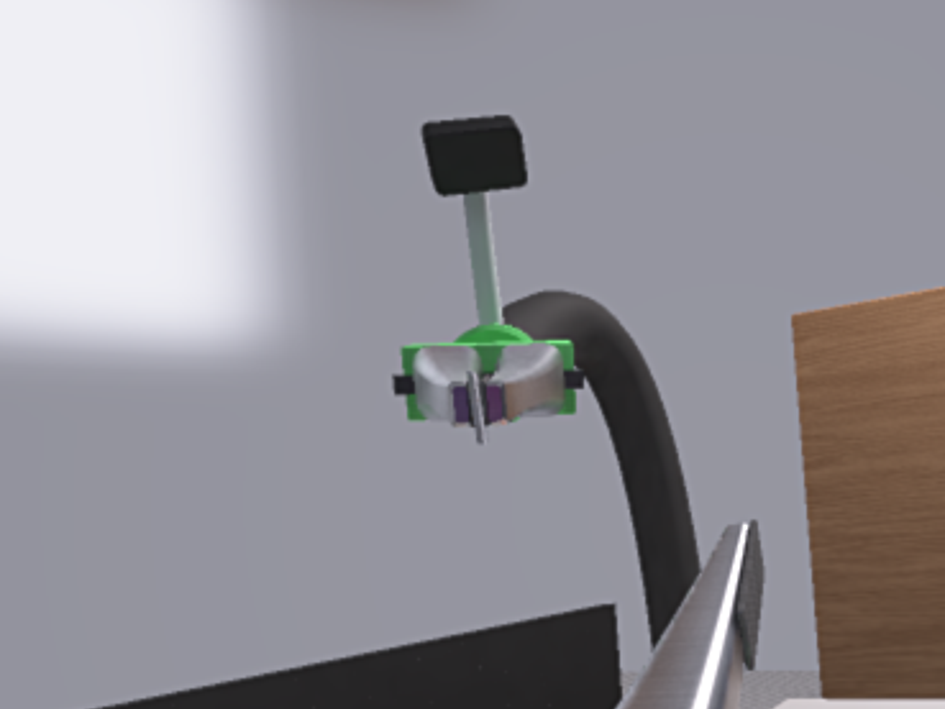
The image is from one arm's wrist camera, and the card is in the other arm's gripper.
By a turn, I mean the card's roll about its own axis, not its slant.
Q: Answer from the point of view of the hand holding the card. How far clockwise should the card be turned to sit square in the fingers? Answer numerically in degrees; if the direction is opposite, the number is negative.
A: -4
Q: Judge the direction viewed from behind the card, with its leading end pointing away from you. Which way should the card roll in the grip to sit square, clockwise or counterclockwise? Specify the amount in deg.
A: counterclockwise, 4 deg
